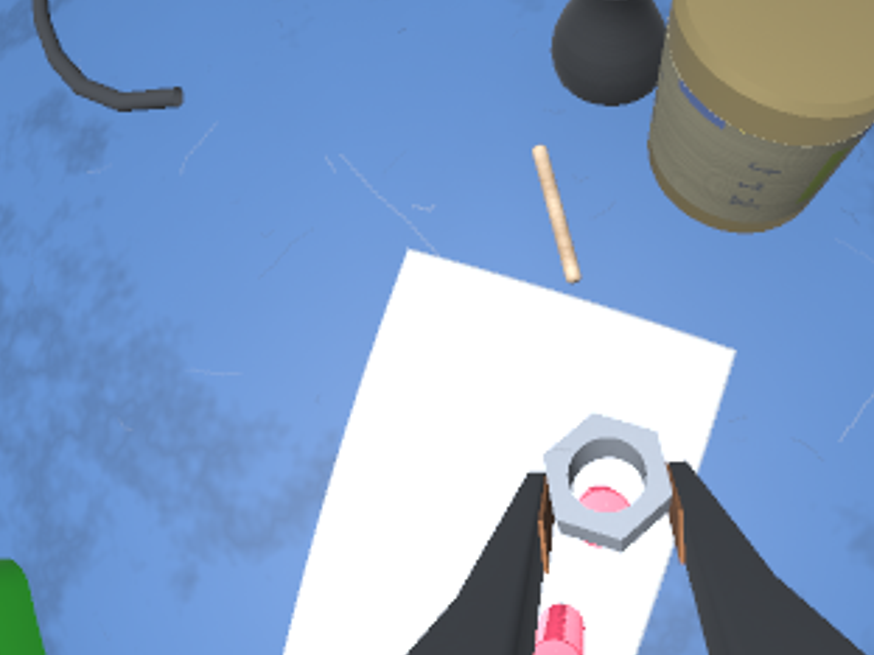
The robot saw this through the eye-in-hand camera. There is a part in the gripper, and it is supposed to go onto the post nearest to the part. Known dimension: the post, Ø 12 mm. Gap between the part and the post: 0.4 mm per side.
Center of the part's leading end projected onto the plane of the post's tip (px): [606, 490]
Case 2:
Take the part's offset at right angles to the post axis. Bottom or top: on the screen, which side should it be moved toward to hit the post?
bottom
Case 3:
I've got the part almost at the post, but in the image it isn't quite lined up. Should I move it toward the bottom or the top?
bottom
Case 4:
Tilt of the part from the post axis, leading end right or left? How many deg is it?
3° right
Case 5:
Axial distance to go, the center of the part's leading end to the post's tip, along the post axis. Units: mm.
Hard to tell when looking along the axis: about 2 to 17 mm. A look from the side would help.
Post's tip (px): [603, 518]
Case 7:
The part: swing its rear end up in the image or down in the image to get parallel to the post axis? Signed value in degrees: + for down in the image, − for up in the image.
18
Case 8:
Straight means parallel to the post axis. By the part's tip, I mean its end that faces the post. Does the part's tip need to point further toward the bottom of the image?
No
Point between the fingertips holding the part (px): [608, 487]
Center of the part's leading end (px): [608, 492]
